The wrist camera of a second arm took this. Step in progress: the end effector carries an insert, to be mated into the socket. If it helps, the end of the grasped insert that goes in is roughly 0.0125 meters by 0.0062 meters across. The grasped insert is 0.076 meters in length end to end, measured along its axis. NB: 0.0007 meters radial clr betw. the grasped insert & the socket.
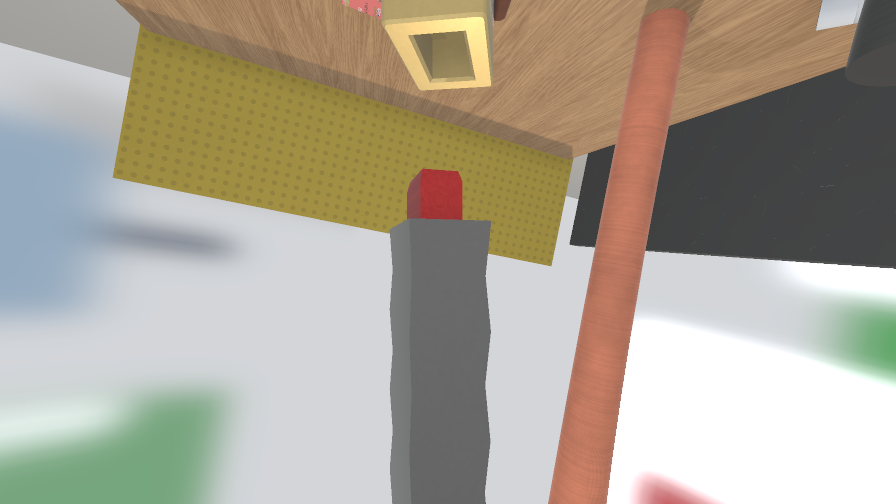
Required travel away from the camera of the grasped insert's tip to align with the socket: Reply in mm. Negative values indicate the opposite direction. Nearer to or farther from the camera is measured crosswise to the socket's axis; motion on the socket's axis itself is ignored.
2.2
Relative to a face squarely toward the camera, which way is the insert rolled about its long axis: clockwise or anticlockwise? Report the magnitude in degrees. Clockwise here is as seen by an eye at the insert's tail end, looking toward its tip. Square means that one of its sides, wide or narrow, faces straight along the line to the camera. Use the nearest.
13 degrees clockwise
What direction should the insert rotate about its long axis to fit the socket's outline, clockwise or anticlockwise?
Anticlockwise
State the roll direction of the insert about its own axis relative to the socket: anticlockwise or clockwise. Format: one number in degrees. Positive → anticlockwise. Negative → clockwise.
-25
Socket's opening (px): (445,60)
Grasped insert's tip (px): (432,177)
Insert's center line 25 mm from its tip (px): (432,332)
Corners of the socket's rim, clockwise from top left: (412,37), (462,33), (472,79), (432,81)
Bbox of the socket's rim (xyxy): [412, 33, 472, 81]
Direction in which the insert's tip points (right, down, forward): [0.00, -1.00, -0.01]
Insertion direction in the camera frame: [0.01, -1.00, -0.02]
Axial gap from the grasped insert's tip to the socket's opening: 19.9 mm
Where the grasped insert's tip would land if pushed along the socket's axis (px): (432,52)
